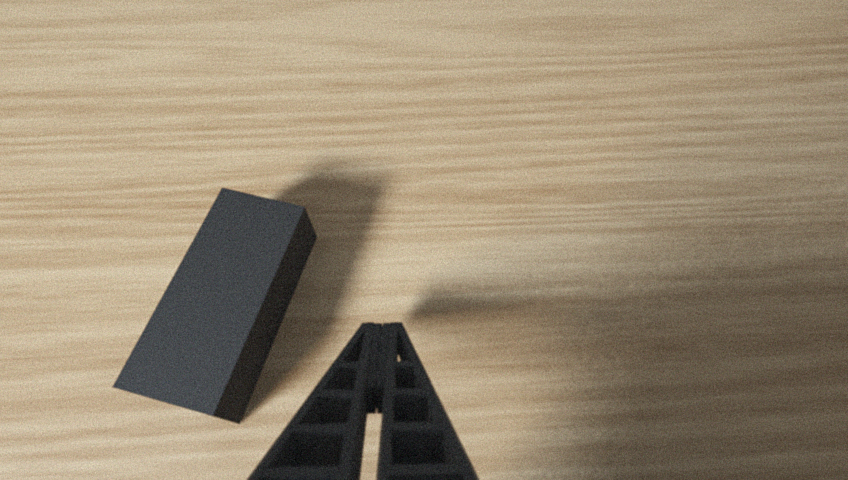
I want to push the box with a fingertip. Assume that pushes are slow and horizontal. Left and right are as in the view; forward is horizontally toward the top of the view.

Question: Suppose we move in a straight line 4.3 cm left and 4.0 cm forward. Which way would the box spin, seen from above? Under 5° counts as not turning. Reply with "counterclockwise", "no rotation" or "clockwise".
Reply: counterclockwise

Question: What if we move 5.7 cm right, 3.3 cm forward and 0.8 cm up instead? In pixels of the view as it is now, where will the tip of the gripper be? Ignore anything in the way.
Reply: (556, 229)

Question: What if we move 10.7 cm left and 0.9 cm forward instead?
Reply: (45, 305)

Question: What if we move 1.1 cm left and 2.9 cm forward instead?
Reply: (354, 251)

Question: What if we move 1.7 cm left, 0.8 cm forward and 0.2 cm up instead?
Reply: (330, 309)
